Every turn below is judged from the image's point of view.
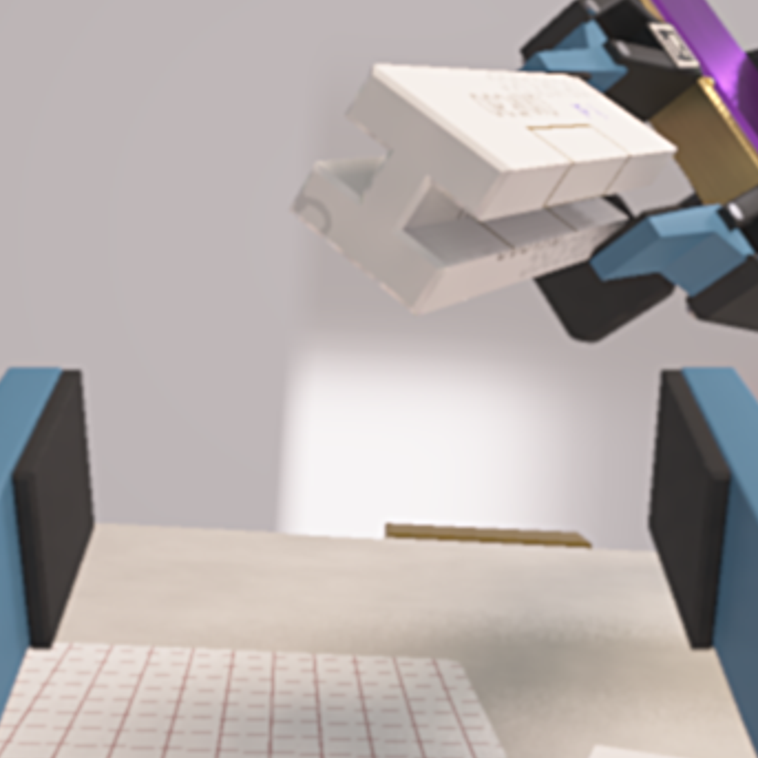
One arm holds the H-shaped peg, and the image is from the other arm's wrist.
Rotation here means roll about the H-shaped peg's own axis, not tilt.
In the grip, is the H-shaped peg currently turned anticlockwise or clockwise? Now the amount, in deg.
Anticlockwise, 19 degrees
